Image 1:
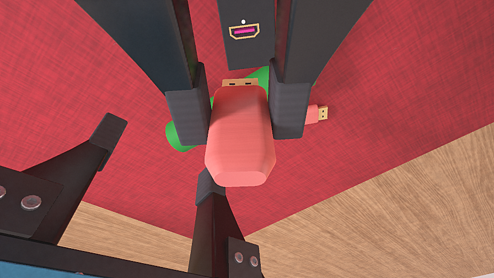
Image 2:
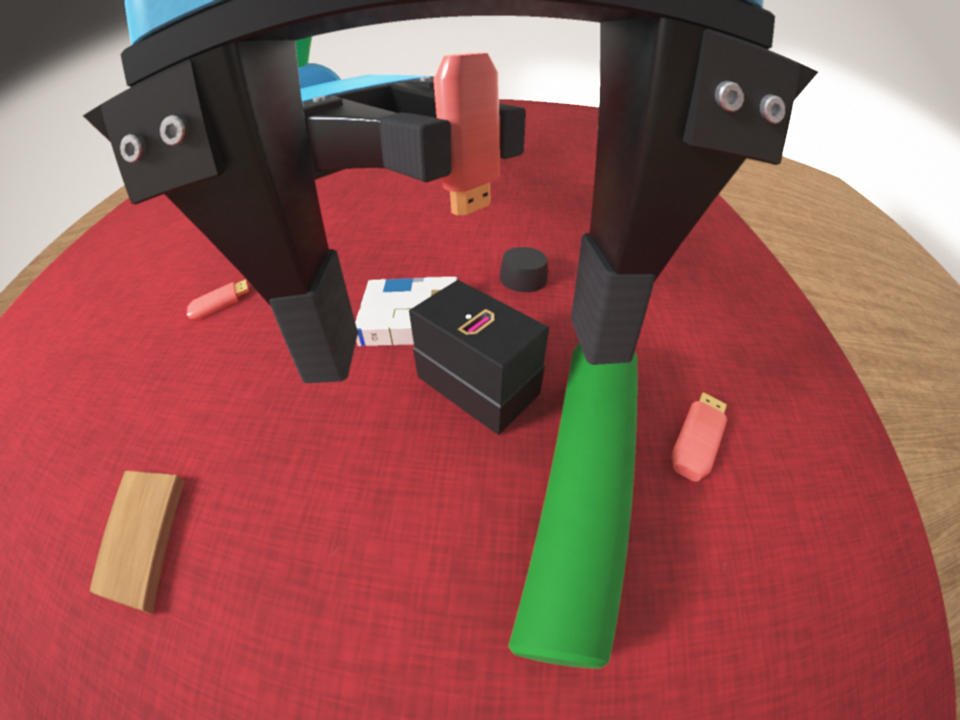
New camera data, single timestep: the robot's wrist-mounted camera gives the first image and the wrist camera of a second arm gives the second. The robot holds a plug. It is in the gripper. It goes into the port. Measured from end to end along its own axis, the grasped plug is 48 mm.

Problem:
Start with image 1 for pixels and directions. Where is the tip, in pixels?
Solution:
[240, 83]
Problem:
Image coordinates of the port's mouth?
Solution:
[244, 31]
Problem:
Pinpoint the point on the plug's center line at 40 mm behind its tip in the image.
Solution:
[240, 156]
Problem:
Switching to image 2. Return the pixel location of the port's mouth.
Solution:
[478, 322]
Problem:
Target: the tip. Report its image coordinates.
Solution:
[473, 208]
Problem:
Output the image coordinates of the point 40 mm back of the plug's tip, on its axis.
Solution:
[467, 81]
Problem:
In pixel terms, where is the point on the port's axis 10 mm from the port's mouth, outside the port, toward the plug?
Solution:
[478, 302]
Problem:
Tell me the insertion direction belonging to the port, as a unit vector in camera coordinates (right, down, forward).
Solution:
[0.01, 0.68, 0.73]
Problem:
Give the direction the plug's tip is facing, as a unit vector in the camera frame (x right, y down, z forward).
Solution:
[0.04, 0.67, 0.74]
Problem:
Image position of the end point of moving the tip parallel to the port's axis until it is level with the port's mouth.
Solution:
[475, 330]
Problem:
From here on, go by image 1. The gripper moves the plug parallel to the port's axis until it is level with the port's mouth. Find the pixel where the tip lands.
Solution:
[237, 36]
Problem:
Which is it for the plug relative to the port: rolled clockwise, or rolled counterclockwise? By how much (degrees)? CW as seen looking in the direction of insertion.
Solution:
clockwise, 4 degrees
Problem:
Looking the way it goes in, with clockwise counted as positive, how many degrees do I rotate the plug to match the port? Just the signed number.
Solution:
-4
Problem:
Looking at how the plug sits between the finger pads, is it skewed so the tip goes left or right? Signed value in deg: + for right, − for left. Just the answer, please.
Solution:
+2
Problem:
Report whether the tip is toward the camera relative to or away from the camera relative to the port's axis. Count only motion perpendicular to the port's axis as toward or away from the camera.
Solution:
away
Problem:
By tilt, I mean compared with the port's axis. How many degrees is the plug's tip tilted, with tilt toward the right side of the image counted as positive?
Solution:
2°
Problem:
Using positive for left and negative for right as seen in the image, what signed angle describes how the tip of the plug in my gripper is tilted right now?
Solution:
-2°
